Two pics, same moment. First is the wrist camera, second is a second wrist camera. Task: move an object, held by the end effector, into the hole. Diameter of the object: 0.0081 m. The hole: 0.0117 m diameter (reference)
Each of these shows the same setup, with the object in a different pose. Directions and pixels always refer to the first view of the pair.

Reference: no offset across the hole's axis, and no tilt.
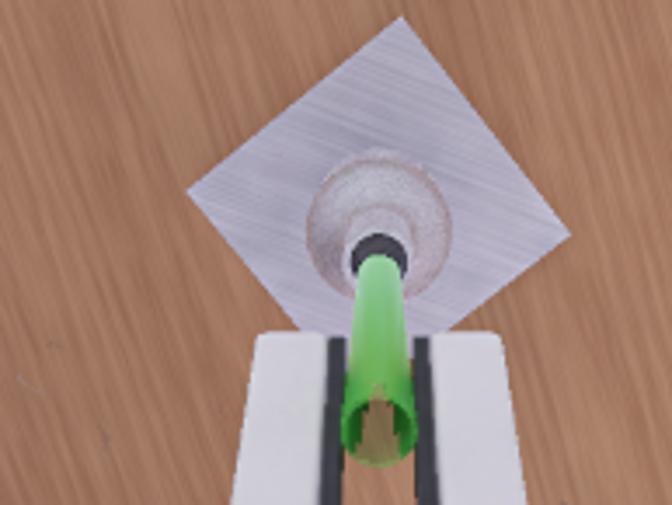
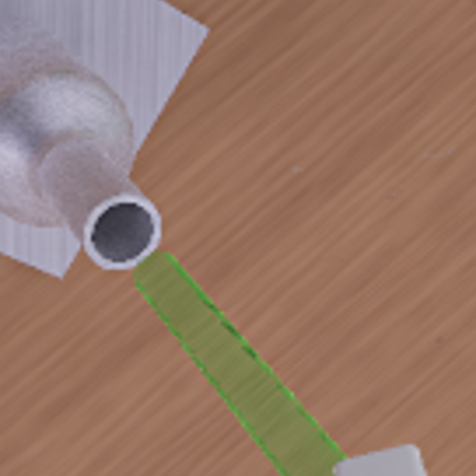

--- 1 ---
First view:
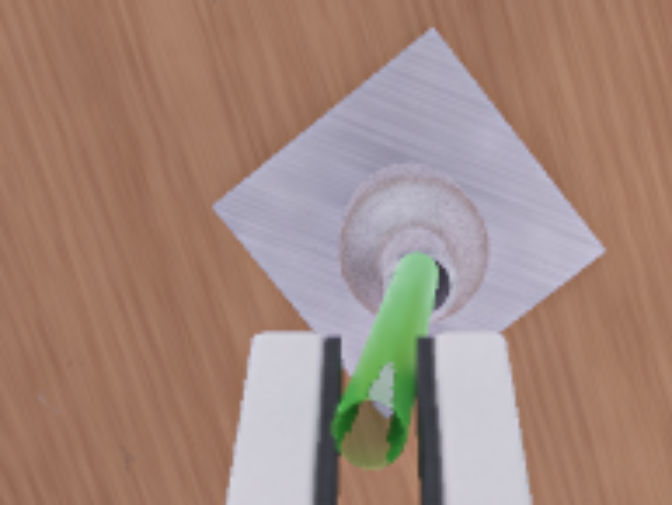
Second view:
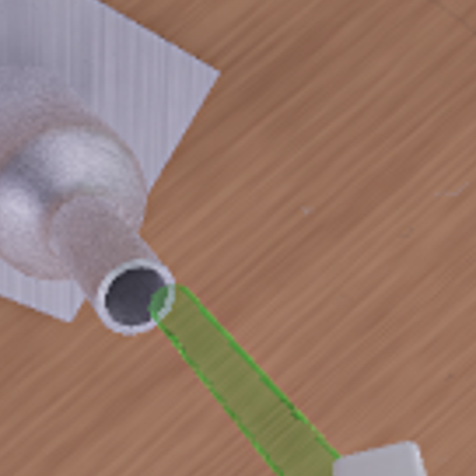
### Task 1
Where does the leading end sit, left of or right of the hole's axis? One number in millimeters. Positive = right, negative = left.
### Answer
-1
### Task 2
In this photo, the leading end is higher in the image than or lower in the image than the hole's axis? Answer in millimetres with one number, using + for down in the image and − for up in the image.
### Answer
-4
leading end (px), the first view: [417, 274]
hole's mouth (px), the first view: [420, 285]
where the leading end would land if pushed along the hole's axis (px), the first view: [415, 266]
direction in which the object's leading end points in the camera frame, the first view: [0.08, -0.18, 0.98]

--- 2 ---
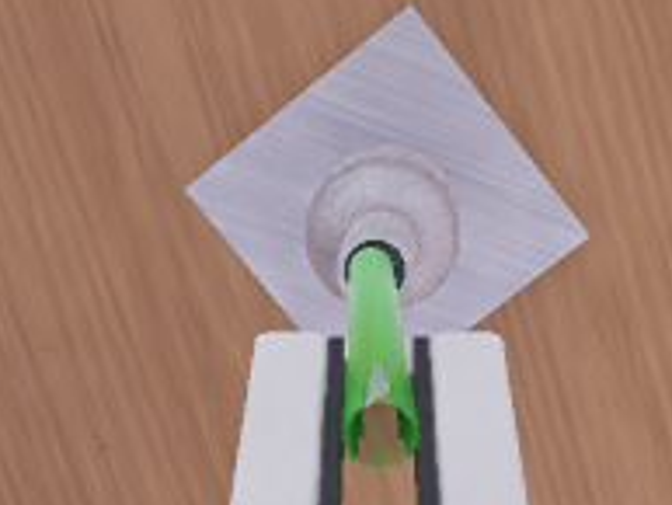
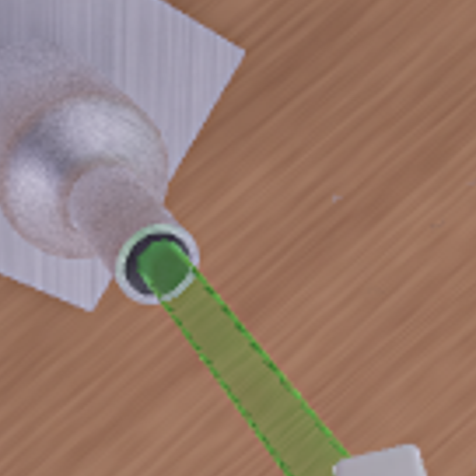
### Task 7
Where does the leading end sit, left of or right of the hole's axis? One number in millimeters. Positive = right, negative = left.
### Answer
-1
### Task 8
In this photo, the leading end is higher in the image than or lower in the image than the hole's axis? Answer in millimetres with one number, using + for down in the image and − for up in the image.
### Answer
0
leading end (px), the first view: [371, 269]
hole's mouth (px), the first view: [375, 270]
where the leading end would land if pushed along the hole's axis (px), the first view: [371, 268]
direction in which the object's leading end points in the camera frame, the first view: [-0.02, -0.19, 0.98]

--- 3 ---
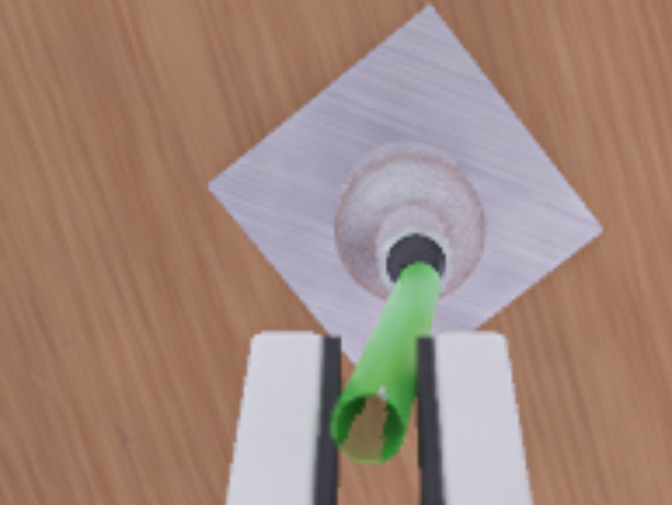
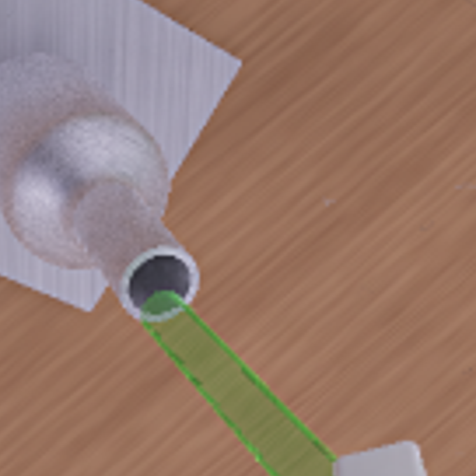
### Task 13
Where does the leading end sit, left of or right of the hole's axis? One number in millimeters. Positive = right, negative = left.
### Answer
0
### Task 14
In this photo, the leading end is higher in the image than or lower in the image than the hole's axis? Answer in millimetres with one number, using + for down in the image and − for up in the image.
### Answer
+3
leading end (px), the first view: [419, 284]
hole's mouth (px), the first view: [416, 263]
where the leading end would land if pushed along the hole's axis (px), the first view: [418, 276]
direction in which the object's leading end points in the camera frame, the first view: [0.09, -0.15, 0.98]
